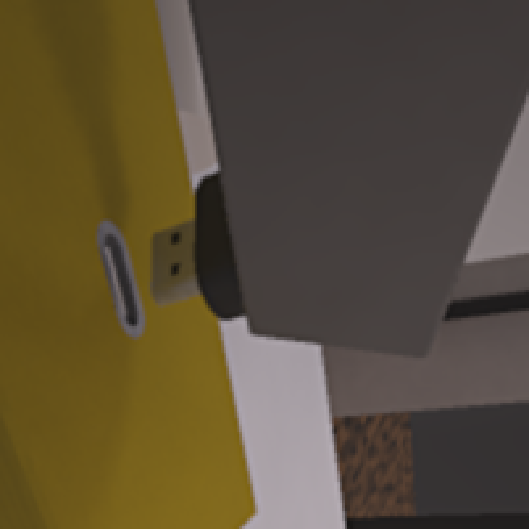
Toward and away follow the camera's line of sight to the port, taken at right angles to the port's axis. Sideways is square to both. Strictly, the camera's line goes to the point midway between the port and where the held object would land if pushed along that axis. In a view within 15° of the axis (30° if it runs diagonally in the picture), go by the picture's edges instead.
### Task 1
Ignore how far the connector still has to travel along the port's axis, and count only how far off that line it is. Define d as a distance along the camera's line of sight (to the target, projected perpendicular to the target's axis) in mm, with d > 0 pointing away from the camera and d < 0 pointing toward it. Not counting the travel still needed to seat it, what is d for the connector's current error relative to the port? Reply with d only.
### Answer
2.4
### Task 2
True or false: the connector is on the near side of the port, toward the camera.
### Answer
False
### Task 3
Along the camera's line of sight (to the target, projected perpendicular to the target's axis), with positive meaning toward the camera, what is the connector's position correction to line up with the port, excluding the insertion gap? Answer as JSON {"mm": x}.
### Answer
{"mm": 2.4}
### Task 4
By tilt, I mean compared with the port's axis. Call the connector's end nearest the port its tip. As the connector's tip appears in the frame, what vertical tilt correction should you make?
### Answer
Tip tilted up
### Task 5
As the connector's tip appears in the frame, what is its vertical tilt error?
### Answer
Tip tilted down
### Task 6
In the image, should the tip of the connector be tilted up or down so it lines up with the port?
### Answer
up
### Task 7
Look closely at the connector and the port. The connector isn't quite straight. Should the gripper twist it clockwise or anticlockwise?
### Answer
anticlockwise
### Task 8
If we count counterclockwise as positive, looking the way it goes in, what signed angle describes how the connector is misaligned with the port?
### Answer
-38.9°
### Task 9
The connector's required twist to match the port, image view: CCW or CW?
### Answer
CCW
